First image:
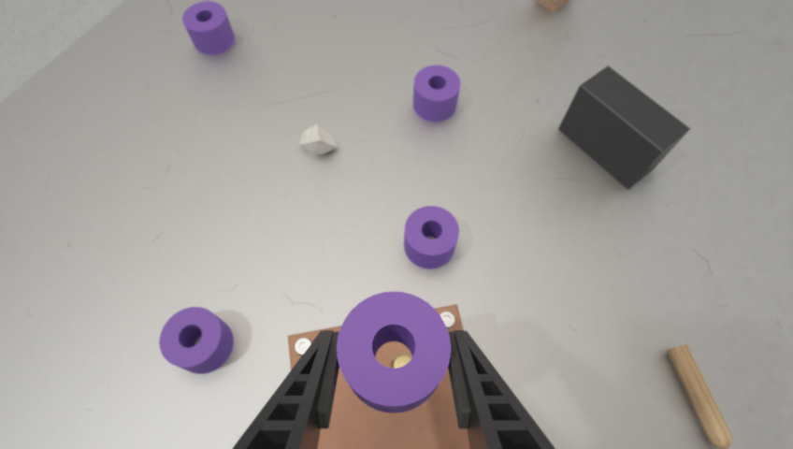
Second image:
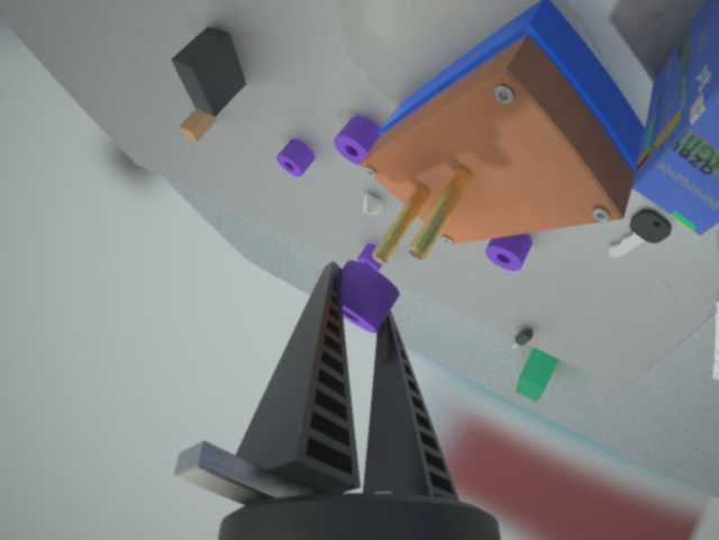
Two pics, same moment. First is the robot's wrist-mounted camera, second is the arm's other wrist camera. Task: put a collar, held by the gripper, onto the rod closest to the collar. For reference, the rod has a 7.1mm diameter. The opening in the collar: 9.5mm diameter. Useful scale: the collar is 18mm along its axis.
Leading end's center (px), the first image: (393, 360)
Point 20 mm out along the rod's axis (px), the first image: (405, 350)
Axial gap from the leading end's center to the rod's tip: 7.2 mm
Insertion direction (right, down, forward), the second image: [0.53, -0.80, 0.26]
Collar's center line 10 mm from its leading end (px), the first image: (393, 352)
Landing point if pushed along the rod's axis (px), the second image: (382, 264)
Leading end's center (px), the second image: (373, 278)
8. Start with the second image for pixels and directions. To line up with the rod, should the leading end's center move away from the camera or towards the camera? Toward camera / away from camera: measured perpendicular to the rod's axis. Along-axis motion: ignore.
Towards
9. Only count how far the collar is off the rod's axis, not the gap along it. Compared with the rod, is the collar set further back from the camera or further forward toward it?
Further back
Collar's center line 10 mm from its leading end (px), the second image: (359, 299)
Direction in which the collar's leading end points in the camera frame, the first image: [0.00, 0.43, 0.90]
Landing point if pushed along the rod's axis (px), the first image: (393, 365)
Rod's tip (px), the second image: (378, 260)
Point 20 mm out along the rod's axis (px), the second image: (351, 301)
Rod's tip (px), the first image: (403, 365)
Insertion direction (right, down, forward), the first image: [0.00, 0.43, 0.90]
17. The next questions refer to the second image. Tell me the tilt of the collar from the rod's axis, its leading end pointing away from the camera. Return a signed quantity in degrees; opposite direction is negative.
0.0
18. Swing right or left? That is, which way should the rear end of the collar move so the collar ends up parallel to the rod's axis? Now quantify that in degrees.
0.0°
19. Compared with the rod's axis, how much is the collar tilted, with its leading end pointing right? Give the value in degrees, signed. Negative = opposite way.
0.0
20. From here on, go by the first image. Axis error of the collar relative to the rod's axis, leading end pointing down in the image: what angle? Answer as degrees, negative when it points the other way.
0.0
